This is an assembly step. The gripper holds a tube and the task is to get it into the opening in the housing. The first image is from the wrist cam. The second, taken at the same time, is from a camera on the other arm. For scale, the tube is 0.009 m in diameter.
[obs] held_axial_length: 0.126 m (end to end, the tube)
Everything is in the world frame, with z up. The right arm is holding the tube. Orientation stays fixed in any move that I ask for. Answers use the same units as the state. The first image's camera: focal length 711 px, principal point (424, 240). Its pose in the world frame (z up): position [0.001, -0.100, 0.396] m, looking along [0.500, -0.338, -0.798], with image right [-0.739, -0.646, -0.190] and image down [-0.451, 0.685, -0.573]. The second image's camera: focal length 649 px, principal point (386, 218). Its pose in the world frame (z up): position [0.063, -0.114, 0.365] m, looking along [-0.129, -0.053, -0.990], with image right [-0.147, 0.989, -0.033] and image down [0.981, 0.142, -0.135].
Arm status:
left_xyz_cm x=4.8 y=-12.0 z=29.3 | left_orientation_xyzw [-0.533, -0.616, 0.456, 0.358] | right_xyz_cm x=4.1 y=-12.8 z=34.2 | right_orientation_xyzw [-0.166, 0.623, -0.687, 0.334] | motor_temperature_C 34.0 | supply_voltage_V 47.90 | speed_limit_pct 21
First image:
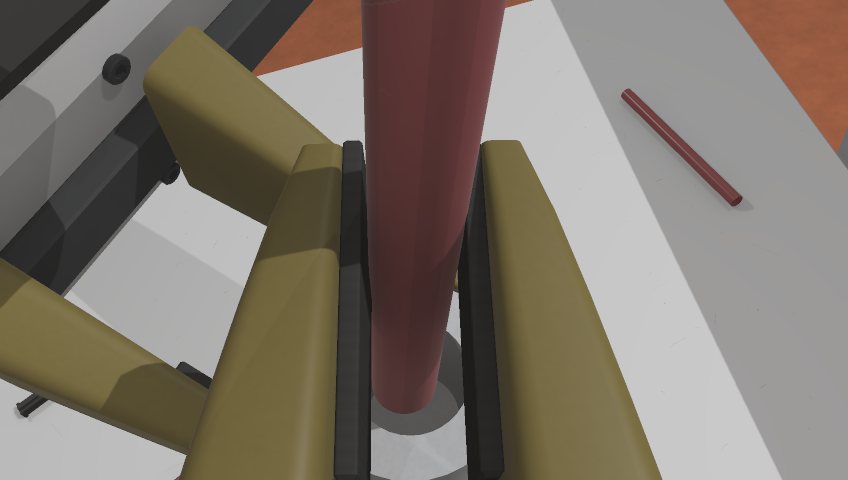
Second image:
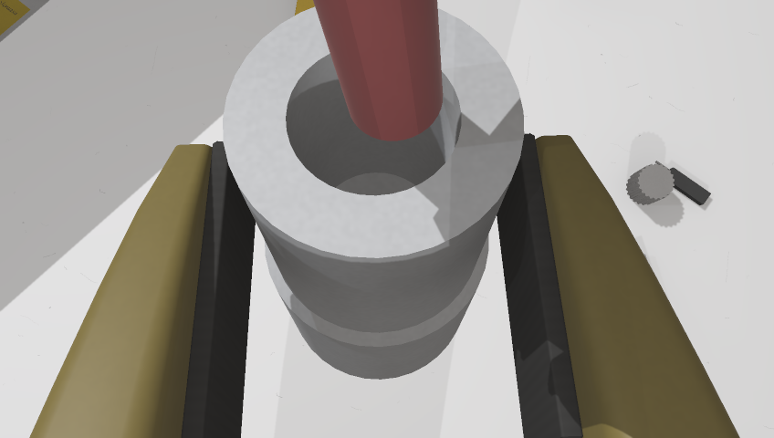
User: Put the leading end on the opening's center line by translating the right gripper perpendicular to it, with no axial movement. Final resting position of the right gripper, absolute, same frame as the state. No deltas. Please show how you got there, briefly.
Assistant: Now at x=4.1 y=-12.8 z=34.2
Move by x=0.0 y=-0.2 z=0.0
x: 4.1 + 0.0 = 4.1
y: -12.8 - 0.2 = -13.0
z: 34.2 + 0.0 = 34.2
=> x=4.1 y=-13.0 z=34.2
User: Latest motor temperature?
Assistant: 34.0 C
